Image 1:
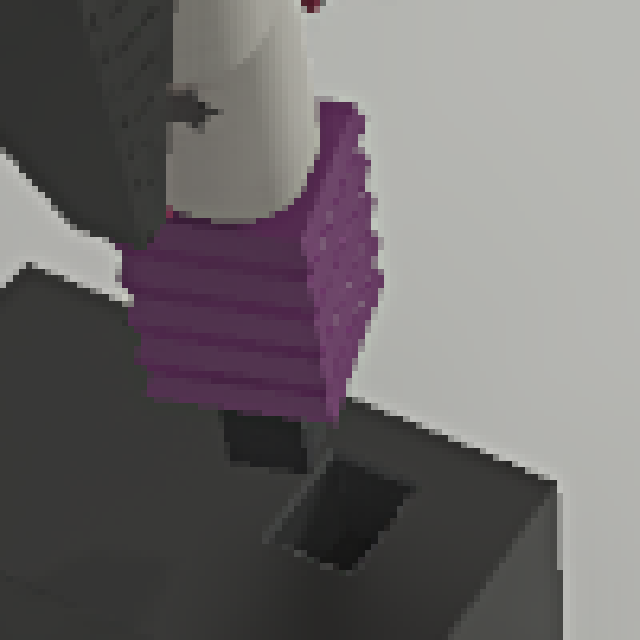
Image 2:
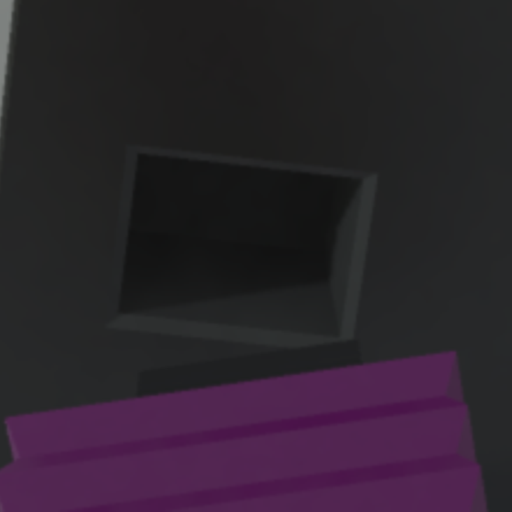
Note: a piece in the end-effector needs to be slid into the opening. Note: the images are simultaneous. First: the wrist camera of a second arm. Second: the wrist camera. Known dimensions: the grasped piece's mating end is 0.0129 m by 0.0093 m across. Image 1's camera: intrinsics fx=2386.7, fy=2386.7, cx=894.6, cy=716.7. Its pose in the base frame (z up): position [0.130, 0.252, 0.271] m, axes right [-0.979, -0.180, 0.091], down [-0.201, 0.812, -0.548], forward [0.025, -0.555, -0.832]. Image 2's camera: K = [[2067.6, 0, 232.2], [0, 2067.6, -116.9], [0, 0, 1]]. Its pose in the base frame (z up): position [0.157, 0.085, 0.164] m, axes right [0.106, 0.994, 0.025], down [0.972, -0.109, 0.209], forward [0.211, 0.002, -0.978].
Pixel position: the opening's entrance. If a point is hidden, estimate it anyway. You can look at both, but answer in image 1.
(342, 510)

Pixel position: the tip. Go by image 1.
(285, 429)

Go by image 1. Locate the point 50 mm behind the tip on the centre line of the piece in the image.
(223, 88)

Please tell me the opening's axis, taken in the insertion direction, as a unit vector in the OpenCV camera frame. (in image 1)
[-0.09, 0.55, 0.83]

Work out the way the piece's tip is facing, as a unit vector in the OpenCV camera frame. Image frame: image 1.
[-0.08, 0.58, 0.81]

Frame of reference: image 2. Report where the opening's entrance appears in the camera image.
(240, 250)

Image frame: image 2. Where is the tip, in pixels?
(261, 423)

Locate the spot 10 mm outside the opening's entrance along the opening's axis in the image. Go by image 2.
(245, 314)

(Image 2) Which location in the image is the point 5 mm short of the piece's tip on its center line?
(261, 466)

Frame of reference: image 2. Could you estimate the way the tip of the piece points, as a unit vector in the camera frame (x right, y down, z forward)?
[0.01, -0.23, 0.97]

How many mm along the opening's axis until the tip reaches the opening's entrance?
14 mm

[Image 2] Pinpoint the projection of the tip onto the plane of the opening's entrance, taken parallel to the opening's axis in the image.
(253, 325)

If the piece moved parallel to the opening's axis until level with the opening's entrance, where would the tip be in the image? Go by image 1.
(299, 503)

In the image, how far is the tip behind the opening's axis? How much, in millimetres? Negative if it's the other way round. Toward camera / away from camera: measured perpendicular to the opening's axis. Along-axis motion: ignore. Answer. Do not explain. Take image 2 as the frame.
5

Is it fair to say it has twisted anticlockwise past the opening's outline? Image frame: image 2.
Yes

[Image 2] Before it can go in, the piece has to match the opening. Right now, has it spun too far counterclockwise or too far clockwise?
counterclockwise

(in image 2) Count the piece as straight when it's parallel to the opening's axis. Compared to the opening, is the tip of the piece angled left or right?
Right.

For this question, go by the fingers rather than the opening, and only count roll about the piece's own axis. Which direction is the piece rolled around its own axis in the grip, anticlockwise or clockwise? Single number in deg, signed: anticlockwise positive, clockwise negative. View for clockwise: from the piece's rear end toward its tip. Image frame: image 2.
10
